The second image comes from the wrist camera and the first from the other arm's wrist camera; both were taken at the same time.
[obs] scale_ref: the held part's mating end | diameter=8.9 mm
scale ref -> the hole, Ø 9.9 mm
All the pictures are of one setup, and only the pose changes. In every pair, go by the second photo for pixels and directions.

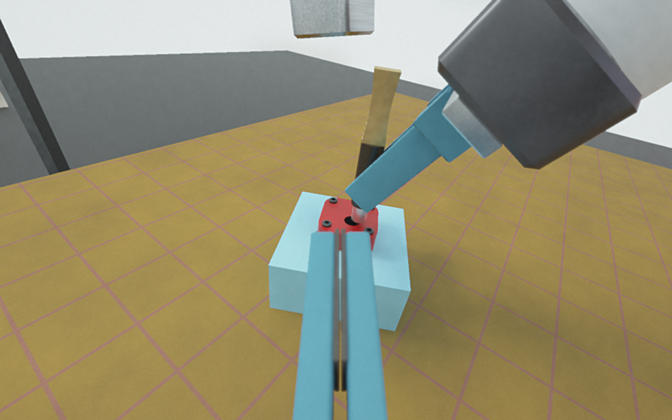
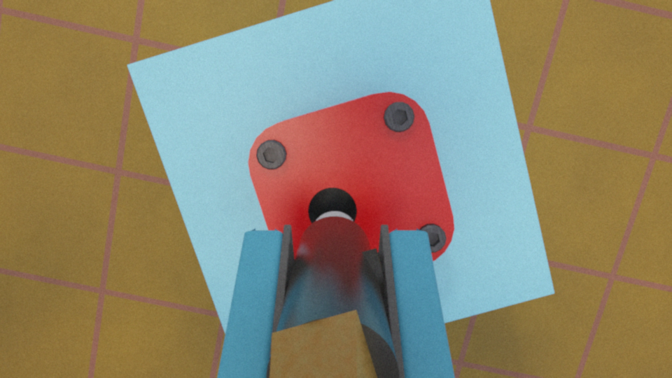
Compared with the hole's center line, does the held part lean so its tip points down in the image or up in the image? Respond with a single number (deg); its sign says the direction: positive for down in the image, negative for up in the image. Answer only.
0.0
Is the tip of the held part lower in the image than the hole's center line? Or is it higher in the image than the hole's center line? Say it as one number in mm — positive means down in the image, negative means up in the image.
+3.6
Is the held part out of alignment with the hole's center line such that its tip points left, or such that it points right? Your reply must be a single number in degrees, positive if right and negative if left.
0.0
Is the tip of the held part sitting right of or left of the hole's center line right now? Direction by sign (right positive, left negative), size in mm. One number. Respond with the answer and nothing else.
+0.4
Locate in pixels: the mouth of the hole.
[332, 211]
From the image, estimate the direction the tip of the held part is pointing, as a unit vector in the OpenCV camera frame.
[0.00, -0.19, 0.98]

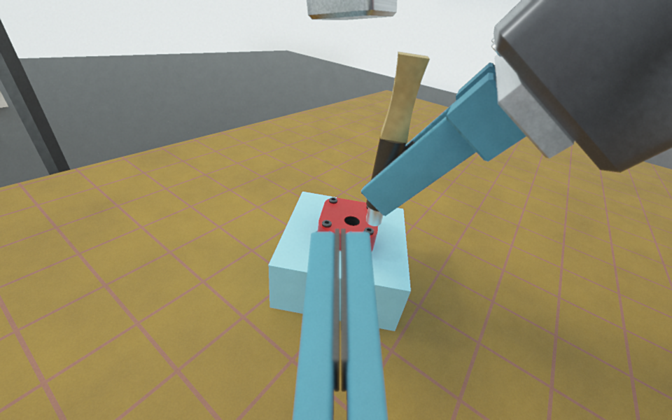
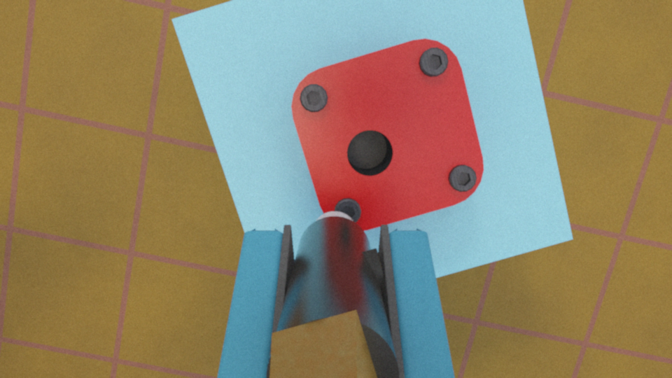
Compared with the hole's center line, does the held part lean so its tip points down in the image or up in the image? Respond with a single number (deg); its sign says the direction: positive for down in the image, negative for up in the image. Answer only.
-0.4
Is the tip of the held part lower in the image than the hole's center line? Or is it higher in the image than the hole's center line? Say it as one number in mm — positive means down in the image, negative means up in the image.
+14.5
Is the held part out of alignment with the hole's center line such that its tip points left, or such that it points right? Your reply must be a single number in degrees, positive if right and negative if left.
+0.8
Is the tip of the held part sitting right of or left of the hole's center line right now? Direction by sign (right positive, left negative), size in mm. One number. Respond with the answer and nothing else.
-7.7
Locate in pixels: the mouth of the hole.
[369, 153]
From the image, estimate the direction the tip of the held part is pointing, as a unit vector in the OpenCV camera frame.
[0.00, -0.19, 0.98]

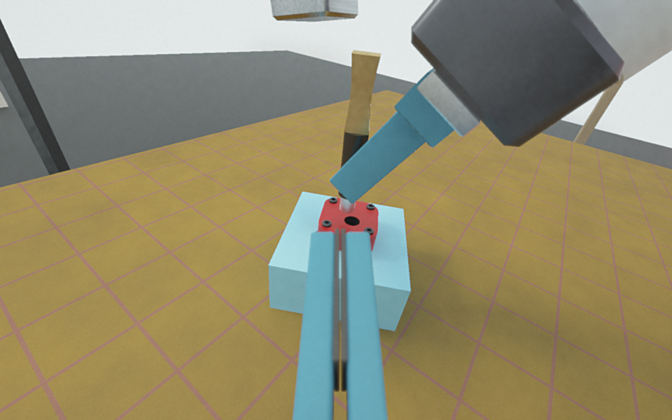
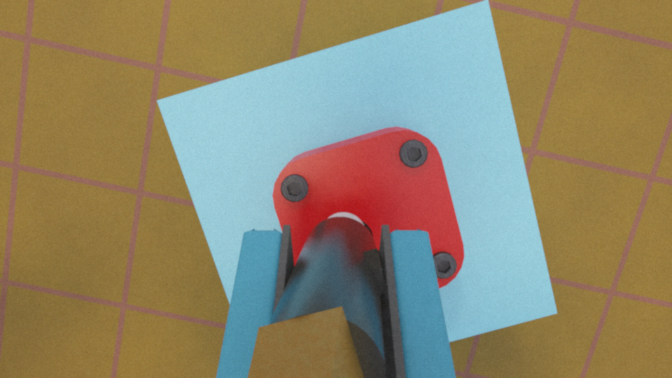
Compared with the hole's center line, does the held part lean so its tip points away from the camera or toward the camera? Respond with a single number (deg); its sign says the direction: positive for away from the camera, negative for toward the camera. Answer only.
+0.9
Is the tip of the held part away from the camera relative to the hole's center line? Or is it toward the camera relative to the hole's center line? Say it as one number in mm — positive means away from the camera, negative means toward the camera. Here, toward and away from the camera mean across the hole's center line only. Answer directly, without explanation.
-4.0
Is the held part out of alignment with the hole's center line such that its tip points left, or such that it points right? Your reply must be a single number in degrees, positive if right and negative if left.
+3.5
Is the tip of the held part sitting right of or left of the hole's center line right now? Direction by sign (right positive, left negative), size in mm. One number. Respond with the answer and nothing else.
-1.4
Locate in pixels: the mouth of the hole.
[350, 240]
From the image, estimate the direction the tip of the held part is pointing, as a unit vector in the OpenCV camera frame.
[0.06, -0.17, 0.98]

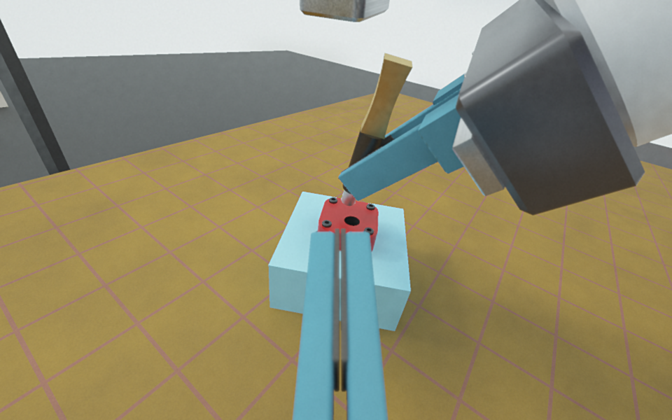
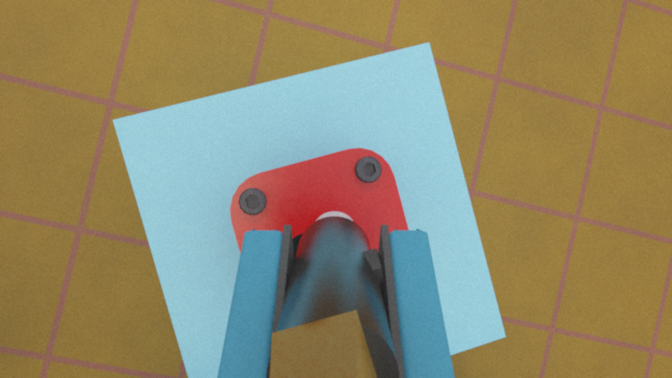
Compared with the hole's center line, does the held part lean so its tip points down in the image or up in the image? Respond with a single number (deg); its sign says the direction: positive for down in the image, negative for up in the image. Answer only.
-10.1
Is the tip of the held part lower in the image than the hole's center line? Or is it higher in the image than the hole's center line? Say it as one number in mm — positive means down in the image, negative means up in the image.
-5.8
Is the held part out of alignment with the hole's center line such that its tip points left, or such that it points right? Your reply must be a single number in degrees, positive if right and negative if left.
+7.3
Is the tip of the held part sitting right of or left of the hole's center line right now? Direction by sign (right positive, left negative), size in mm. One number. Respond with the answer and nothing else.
+4.6
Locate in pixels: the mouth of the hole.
[307, 255]
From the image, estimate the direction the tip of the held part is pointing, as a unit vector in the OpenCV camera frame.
[0.00, -0.19, 0.98]
